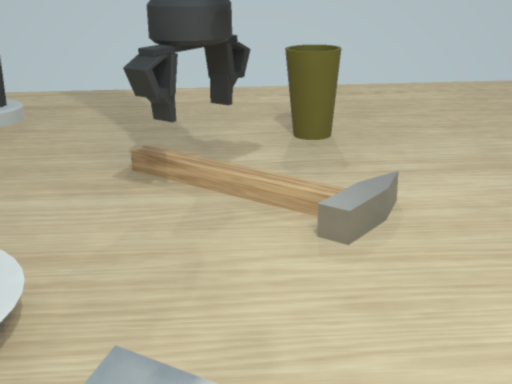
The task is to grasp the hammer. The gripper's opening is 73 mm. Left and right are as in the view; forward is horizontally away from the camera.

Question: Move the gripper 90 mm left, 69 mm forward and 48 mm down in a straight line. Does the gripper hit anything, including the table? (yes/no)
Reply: no
